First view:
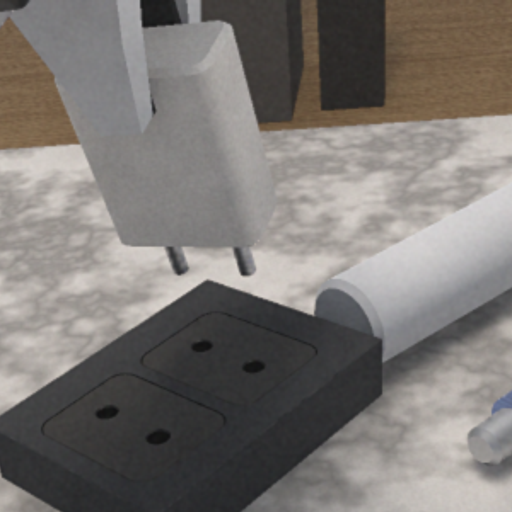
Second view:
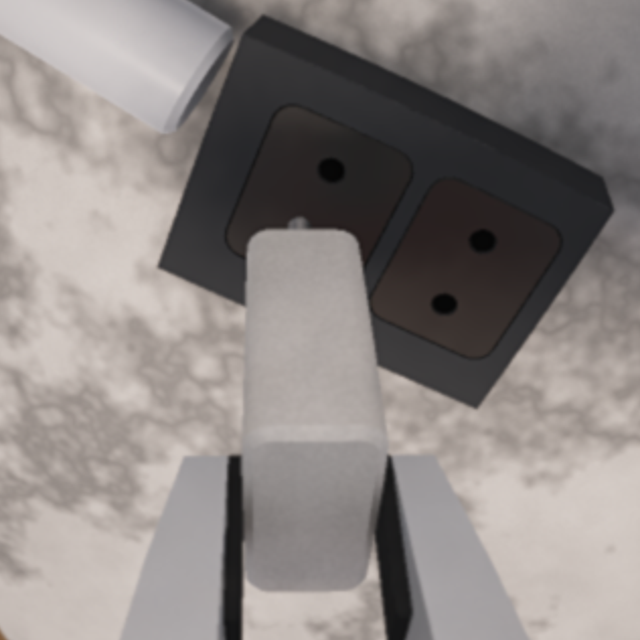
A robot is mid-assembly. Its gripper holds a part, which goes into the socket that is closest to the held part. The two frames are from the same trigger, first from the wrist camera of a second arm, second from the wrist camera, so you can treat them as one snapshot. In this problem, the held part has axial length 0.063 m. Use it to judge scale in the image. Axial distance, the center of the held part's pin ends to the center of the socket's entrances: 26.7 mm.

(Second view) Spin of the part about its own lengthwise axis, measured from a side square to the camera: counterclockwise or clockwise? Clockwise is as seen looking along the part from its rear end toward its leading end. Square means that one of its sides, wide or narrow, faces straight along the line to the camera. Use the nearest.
Clockwise

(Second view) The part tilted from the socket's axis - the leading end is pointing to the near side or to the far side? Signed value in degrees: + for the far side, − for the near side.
-1

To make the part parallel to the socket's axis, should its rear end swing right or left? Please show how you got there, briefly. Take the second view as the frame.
Leading end at (297, 266)
50 mm back along its center line: (307, 459)
If it were straight, that would be at (234, 433)
The difference has a component of 78.2 px right
At about 6.68 px/mm, that's 78.2 / 6.68 = 11.7 mm
Its rear end leans asin(11.7 / 50) = 14° that way, so its leading end points left
Answer: Left

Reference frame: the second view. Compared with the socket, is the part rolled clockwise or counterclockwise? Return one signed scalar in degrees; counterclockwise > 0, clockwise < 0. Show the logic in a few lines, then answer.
Across its leading end, its midline runs from (287, 266) to (308, 266)
Matched to the socket, that would run from (287, 263) to (307, 269)
So it's rolled about 20° counterclockwise
Answer: 20
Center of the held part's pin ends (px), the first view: (214, 271)
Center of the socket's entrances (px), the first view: (227, 355)
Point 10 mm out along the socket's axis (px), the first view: (223, 324)
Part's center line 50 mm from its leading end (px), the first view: (156, 100)
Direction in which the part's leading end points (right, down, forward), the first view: [0.31, 0.60, 0.74]
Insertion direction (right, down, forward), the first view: [0.14, 0.75, 0.65]
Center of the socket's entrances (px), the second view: (315, 205)
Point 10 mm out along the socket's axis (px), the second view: (307, 225)
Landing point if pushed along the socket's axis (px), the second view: (320, 207)
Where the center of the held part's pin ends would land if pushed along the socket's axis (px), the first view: (224, 358)
